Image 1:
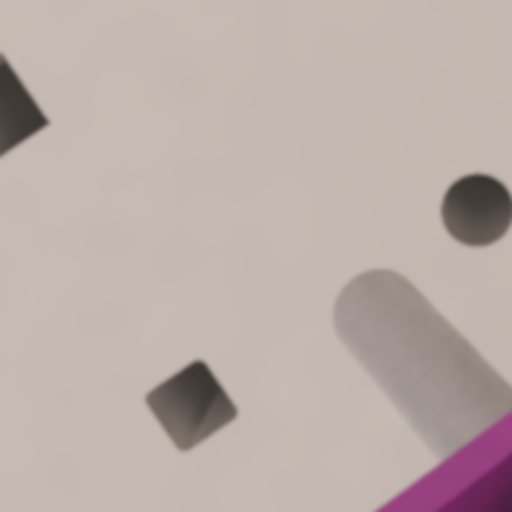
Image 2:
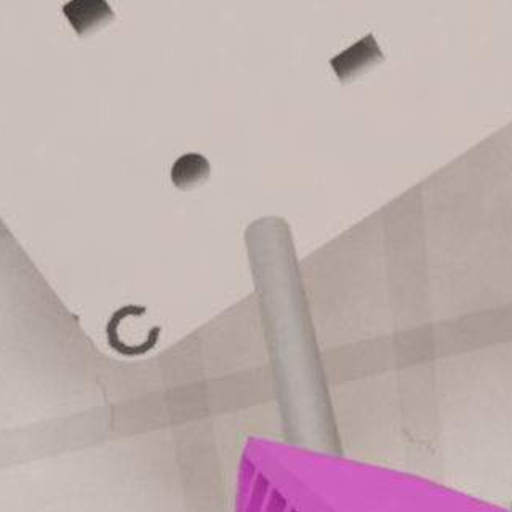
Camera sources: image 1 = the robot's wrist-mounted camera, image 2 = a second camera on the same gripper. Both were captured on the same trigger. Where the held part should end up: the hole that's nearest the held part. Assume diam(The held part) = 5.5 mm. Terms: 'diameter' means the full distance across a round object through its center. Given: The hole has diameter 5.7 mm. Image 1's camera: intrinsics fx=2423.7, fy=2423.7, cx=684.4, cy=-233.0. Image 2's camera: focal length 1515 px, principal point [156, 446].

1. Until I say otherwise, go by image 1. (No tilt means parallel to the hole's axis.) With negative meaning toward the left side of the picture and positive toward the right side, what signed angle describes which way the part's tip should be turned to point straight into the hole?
+19°
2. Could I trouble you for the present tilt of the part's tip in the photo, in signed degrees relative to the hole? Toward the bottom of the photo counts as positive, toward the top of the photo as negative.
-5°
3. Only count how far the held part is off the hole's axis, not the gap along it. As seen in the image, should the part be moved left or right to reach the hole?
Right
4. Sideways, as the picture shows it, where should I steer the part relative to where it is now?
Further right
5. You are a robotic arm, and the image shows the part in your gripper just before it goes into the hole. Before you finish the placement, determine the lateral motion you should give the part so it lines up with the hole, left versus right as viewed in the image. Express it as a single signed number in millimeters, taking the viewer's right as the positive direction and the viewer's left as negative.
+5.0 mm
